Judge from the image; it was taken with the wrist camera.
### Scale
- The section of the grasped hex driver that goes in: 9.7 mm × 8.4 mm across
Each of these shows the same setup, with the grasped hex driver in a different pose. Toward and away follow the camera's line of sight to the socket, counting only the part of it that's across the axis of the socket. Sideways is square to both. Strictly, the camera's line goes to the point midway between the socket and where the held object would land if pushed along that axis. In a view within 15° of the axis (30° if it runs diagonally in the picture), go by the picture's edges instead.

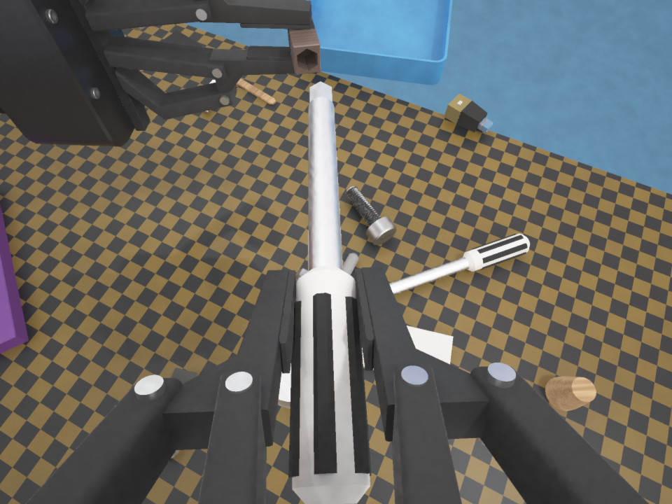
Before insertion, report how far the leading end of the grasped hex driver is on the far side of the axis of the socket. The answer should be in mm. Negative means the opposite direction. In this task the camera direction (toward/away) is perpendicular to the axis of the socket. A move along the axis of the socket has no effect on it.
-1.1
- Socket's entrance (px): (307, 60)
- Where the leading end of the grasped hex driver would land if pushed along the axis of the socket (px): (310, 56)

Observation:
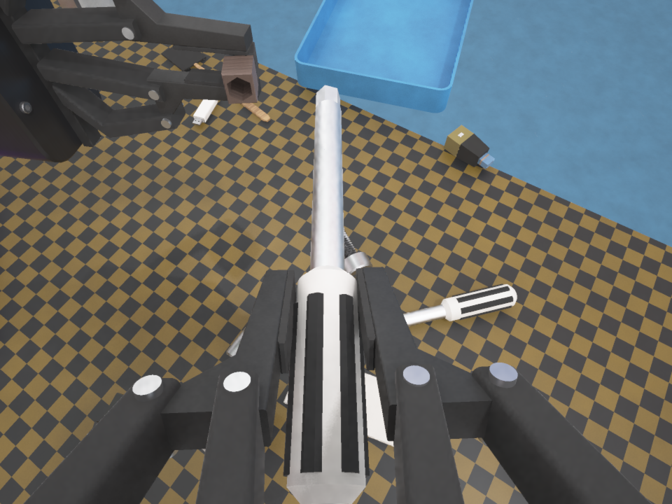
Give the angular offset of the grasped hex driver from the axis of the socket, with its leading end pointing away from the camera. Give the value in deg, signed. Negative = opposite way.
-1.2
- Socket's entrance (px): (239, 89)
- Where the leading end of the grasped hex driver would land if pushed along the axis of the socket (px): (328, 93)

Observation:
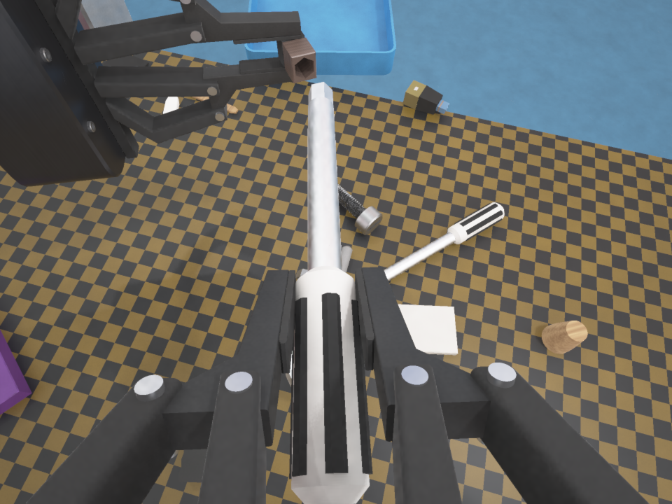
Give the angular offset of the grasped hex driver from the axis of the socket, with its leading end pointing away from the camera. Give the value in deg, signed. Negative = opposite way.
+9.4
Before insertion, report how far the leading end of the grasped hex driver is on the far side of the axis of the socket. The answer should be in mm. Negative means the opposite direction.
-9.1
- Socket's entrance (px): (304, 68)
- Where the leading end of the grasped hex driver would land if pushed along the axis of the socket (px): (295, 52)

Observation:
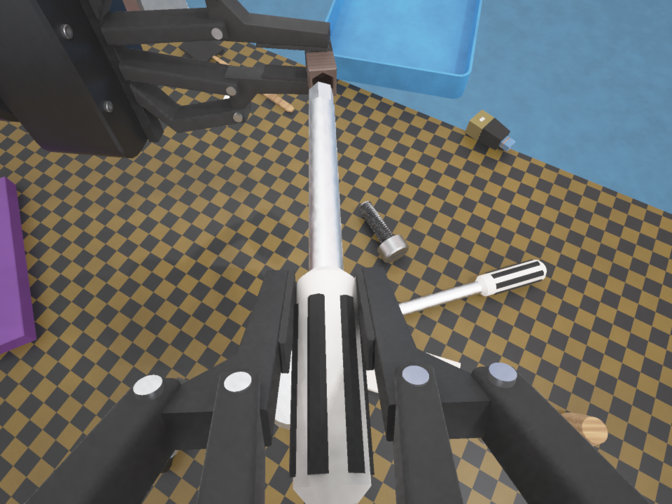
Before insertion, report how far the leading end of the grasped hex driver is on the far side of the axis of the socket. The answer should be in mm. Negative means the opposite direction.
-4.1
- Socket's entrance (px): (323, 83)
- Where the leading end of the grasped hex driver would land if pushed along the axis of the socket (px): (318, 75)

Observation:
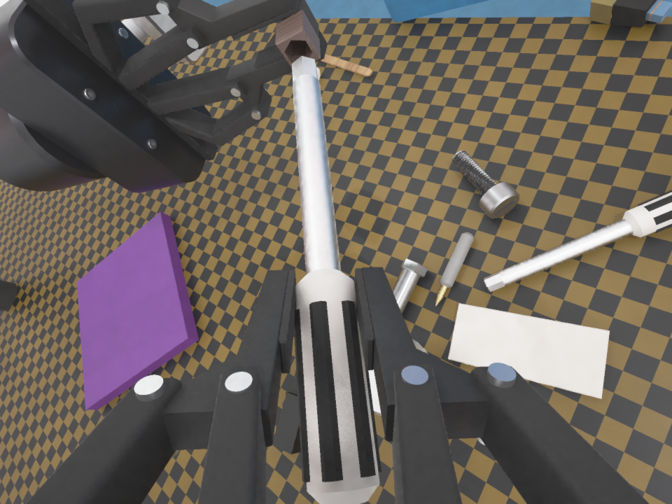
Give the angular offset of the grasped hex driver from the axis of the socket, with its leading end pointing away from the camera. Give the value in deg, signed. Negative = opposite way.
-5.4
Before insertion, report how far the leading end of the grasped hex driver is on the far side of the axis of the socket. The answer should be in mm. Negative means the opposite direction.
+3.2
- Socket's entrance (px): (298, 52)
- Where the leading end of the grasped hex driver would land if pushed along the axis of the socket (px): (304, 60)

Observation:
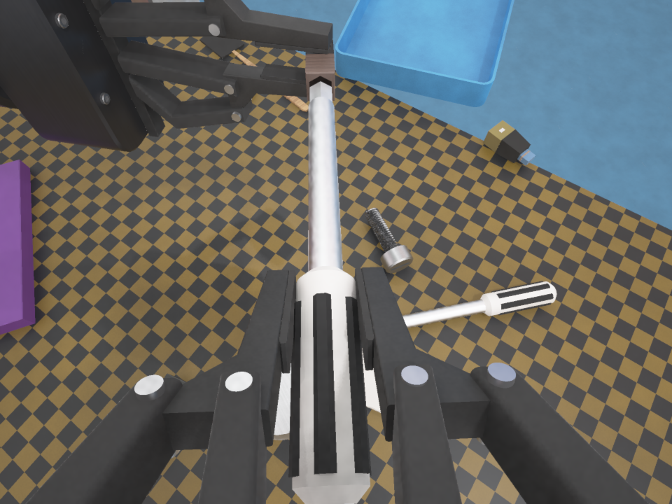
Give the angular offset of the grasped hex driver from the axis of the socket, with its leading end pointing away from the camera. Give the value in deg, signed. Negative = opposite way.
0.0
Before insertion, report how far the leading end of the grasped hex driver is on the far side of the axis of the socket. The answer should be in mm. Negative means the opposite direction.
0.0
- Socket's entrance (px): (320, 87)
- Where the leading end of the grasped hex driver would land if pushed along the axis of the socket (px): (320, 87)

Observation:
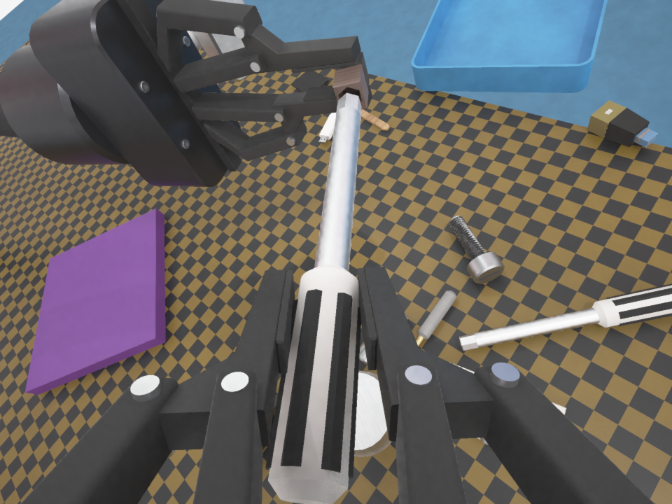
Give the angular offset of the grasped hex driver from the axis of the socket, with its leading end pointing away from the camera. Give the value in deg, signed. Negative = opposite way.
0.0
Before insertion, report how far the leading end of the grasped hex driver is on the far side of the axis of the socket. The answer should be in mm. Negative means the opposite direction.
-0.1
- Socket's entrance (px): (350, 98)
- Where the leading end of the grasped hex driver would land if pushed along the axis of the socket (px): (350, 97)

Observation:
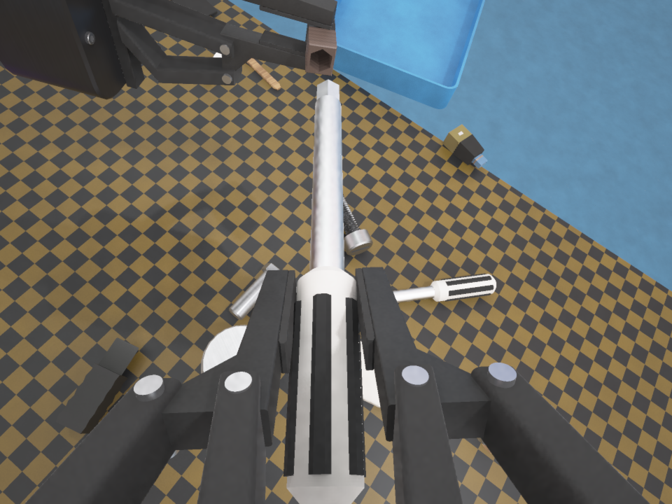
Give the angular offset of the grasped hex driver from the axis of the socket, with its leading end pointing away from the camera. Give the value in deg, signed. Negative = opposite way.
+0.9
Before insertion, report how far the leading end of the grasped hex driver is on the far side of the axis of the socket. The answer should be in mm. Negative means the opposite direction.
+0.5
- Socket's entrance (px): (320, 60)
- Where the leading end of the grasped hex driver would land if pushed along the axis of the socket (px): (326, 61)
